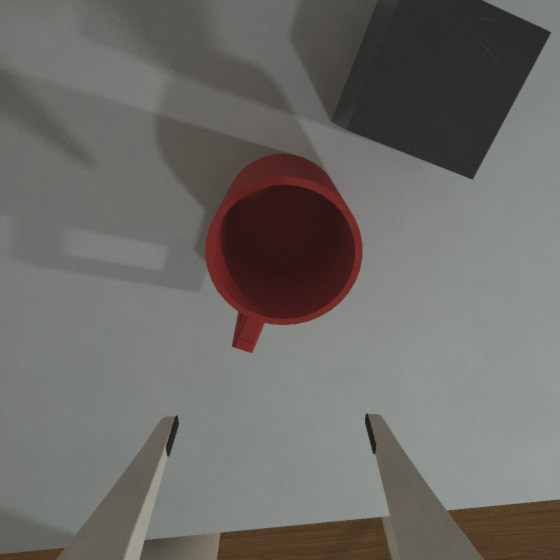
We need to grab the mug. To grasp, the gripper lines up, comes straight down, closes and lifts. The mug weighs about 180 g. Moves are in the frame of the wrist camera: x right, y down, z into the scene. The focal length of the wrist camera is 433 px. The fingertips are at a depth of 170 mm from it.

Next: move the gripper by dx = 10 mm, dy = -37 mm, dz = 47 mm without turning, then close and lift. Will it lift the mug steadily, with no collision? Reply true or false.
false

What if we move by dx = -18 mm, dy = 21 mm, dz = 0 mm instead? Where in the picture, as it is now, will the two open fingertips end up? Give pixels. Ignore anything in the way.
[132, 472] and [318, 470]

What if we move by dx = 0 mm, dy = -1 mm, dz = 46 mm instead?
[200, 387] and [346, 385]
